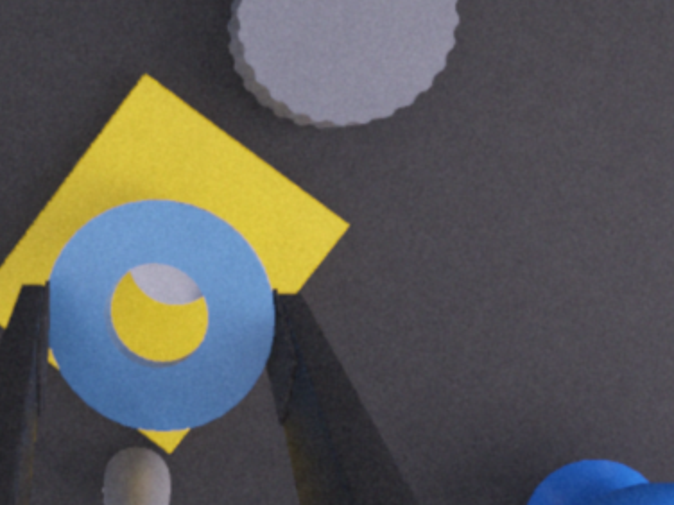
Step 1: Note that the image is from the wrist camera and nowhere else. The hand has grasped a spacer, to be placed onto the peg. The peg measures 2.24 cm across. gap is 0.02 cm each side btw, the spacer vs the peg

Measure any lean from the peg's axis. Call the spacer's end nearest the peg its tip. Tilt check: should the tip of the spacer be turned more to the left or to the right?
left
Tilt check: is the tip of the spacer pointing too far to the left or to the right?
right
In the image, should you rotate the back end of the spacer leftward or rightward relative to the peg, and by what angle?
Rightward, 9°
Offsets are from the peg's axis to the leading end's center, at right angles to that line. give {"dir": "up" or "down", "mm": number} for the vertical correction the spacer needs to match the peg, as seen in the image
{"dir": "up", "mm": 11}
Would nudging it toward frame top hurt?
No
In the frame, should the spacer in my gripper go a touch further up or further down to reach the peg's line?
up
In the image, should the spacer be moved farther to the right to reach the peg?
Yes
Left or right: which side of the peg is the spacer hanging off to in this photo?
left
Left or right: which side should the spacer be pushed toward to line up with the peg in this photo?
right
